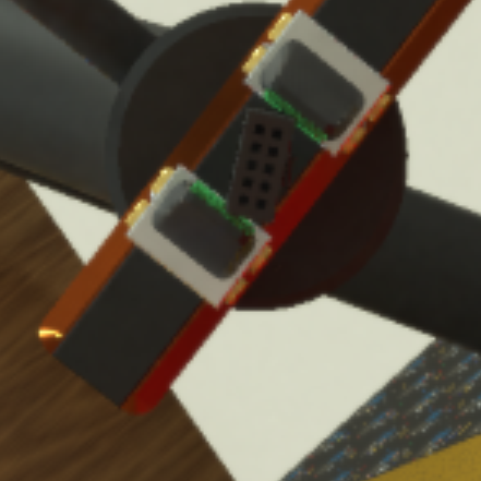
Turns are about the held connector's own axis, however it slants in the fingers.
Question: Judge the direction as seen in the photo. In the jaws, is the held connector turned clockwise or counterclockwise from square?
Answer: counterclockwise
